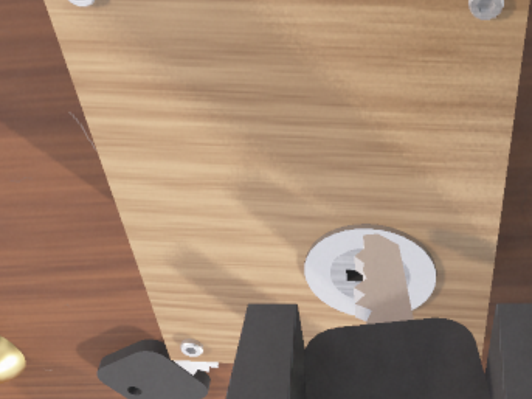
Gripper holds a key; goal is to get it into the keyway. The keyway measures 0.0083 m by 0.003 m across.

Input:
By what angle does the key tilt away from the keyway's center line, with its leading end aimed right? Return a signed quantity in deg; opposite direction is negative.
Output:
-10
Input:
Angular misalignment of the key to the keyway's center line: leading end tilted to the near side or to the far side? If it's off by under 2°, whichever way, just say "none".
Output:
far side
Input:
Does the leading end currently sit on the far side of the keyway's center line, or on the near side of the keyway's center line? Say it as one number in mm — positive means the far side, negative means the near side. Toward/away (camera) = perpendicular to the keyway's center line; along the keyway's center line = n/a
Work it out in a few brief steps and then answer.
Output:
Leading end at (370, 241), keyway at (370, 276)
Gap along the axis ≈ 6.0 mm
Pushed straight in, it lands at (373, 214)
Its miss has a component of 61.8 px to the near side
Scale that way ≈ 4.14 px/mm
Offset = 61.8 / 4.14 = 14.9 mm
So: -14.9
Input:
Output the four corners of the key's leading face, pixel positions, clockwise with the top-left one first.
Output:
(362, 235), (378, 233), (378, 247), (363, 248)
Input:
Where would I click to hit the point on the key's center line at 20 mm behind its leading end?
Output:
(386, 334)
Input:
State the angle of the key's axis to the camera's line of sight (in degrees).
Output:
42°
